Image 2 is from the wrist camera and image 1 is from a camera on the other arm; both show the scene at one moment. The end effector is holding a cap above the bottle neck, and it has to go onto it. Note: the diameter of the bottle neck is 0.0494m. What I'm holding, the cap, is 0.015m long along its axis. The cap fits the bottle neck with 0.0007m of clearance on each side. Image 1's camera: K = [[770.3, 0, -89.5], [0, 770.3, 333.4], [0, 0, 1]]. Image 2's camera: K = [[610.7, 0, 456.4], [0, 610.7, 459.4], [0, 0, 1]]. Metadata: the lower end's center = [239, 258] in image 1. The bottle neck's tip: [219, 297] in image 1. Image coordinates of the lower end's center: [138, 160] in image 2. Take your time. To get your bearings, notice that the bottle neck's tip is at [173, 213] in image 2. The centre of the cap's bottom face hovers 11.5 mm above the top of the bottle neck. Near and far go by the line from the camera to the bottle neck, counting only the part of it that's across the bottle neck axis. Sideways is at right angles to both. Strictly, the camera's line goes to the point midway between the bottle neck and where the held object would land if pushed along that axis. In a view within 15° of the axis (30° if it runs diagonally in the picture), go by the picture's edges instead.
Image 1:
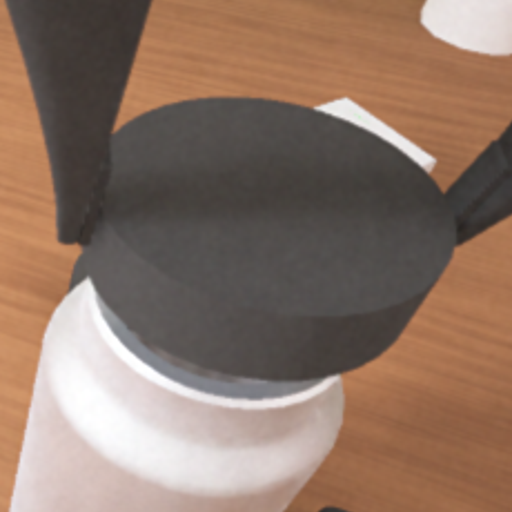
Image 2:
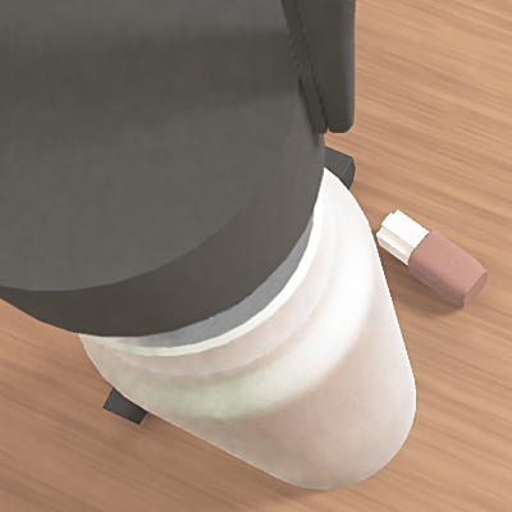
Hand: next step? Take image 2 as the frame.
Move the cap 0.9 mm left and 0.8 mm towards the camera. Then guide it straight on.
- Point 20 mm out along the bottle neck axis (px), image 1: [254, 218]
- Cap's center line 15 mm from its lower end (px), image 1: [266, 191]
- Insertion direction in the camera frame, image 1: [0.01, 0.64, 0.77]
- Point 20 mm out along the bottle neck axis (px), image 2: [102, 125]
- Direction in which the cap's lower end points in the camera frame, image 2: [0.00, 0.17, 0.99]
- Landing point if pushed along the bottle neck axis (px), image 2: [175, 206]
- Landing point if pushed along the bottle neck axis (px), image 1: [219, 302]

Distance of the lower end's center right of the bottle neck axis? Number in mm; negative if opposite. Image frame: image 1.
0.4
